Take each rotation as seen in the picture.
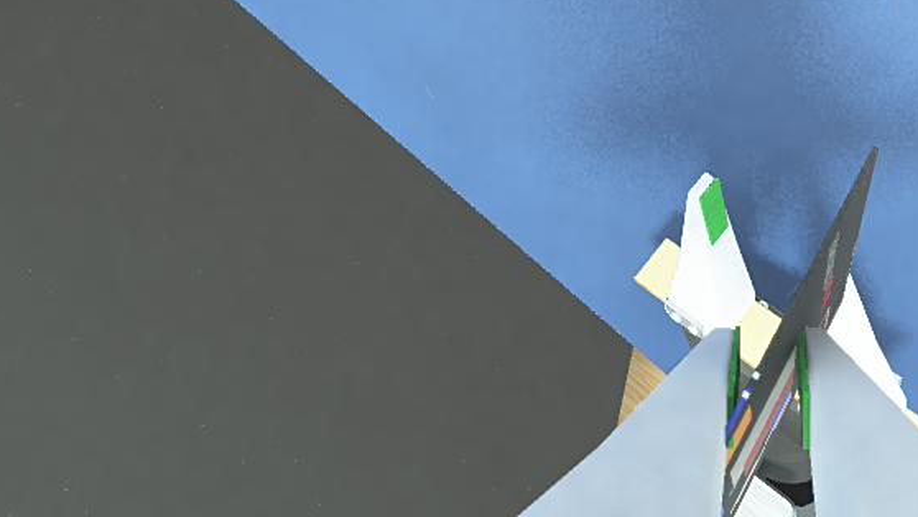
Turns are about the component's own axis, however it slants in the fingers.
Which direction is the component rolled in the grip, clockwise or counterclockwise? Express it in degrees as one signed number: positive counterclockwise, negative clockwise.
-28
